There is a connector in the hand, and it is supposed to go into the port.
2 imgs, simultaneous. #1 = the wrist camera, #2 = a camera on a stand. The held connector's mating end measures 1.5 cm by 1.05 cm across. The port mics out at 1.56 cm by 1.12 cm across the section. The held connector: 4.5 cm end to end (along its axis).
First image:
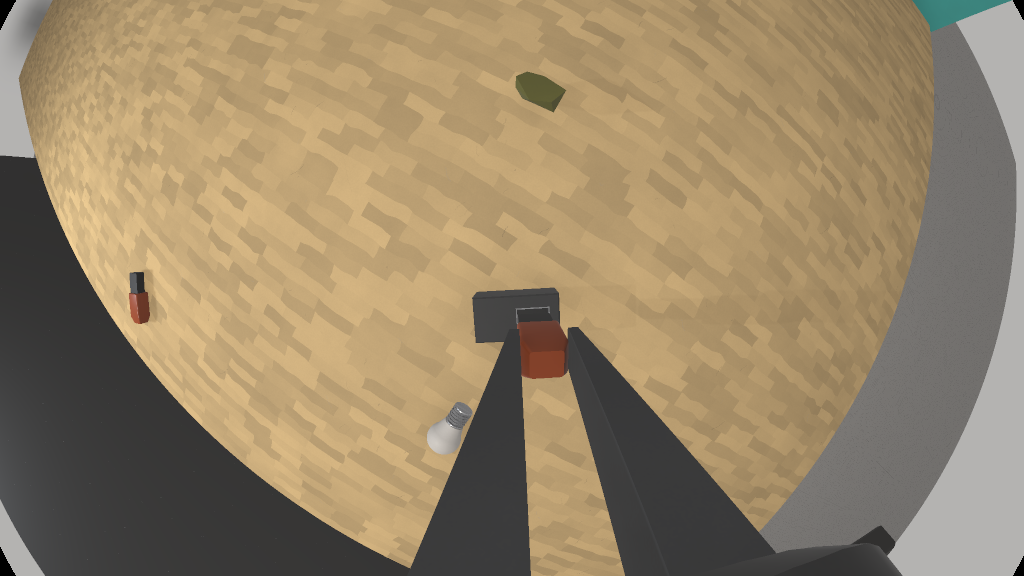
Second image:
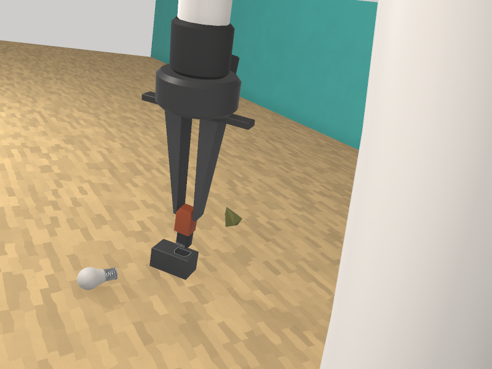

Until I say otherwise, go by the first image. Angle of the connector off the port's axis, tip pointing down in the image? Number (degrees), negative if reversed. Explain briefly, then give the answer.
Tip at (533, 324)
30 mm back along its center line: (541, 348)
If it were straight, that would be at (537, 341)
The difference has a component of 7.5 px down in the image
At about 2.44 px/mm, that's 7.5 / 2.44 = 3.1 mm
Its rear end leans asin(3.1 / 30) = 6° that way, so its tip points up in the image
=> -6

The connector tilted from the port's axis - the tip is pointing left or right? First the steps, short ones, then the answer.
Tip at (533, 324)
30 mm back along its center line: (541, 348)
If it were straight, that would be at (537, 341)
The difference has a component of 4.2 px right
At about 2.54 px/mm, that's 4.2 / 2.54 = 1.7 mm
Its rear end leans asin(1.7 / 30) = 3° that way, so its tip points left
=> Left

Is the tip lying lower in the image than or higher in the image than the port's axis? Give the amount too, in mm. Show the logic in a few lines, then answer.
Tip at (533, 324), port at (533, 319)
Gap along the axis ≈ 9.7 mm
Pushed straight in, it lands at (532, 319)
Its miss has a component of 0.0 px down in the image
Scale that way ≈ 1.95 px/mm
Offset = 0.0 / 1.95 = 0.0 mm
=> 0.0 mm

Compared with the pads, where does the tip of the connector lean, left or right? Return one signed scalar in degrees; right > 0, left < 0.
-3
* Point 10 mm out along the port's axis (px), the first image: (534, 324)
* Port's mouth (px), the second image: (181, 252)
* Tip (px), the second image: (182, 244)
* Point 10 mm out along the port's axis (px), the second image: (183, 244)
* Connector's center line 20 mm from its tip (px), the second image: (185, 228)
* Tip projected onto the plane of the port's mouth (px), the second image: (181, 252)
